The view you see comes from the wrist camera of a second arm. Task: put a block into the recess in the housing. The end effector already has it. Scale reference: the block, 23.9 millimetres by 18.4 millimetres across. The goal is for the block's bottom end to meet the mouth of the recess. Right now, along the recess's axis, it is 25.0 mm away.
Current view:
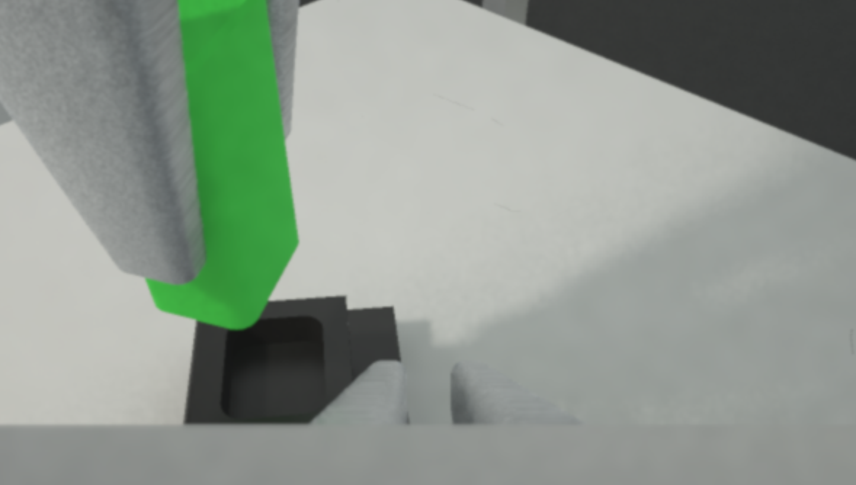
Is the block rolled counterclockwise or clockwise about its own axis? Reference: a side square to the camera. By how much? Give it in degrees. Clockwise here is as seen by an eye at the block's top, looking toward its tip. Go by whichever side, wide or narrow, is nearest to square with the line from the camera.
Clockwise, 35 deg
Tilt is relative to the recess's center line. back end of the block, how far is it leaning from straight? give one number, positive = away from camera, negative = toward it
-4°
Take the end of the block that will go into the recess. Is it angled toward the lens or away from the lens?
Away from the lens
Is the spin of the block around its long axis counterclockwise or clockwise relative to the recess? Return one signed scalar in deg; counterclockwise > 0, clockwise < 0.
-22
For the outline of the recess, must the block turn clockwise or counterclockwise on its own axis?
Counterclockwise
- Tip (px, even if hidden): [230, 272]
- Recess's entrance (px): [274, 364]
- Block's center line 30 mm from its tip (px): [192, 125]
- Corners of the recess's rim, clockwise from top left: [227, 321], [322, 314], [326, 411], [218, 420]
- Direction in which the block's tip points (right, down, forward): [-0.01, 0.63, 0.77]
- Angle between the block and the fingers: 0 deg
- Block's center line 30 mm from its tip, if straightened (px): [193, 117]
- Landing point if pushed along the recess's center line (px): [252, 365]
